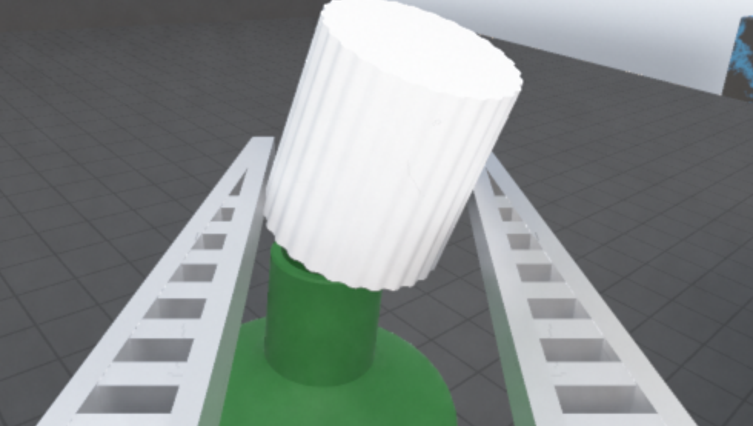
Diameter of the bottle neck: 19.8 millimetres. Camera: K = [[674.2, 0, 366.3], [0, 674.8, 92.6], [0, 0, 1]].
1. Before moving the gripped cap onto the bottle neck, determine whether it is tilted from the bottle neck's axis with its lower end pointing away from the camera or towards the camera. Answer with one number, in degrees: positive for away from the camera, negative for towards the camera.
11
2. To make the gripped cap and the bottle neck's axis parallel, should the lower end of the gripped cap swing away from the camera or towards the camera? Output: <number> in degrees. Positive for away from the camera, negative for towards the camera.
-11
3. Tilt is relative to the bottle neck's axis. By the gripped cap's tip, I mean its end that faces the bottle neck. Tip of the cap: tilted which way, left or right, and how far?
13° to the left
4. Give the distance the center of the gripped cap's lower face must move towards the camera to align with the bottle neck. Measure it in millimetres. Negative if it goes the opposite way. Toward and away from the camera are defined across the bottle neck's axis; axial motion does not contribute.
-12.3
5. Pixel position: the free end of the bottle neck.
(328, 250)
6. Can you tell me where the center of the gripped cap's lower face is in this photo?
(352, 221)
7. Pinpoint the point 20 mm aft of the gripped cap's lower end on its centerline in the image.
(397, 108)
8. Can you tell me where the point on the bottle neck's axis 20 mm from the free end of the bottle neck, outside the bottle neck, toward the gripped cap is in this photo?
(339, 140)
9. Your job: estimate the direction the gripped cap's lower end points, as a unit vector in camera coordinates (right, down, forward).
[-0.31, 0.85, 0.43]
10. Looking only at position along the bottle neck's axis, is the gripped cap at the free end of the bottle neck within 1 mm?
No
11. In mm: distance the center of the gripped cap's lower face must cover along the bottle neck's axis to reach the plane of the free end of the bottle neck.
11.9 mm
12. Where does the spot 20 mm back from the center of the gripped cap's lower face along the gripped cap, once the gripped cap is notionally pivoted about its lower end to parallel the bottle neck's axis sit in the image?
(365, 92)
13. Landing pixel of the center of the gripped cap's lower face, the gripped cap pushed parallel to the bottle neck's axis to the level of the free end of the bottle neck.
(345, 292)
